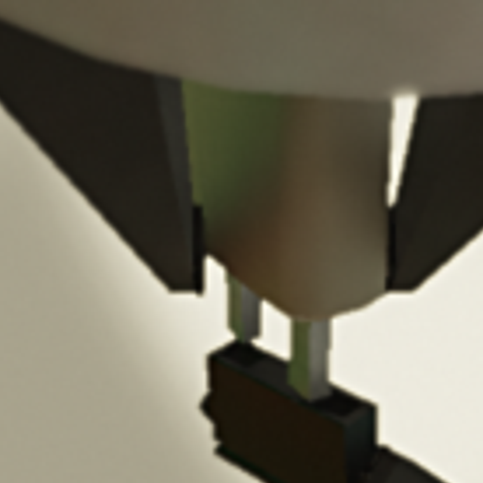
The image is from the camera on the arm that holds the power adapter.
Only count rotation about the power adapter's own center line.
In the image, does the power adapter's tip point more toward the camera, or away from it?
Away

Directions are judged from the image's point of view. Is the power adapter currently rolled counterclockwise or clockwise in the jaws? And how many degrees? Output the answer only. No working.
Counterclockwise, 29°
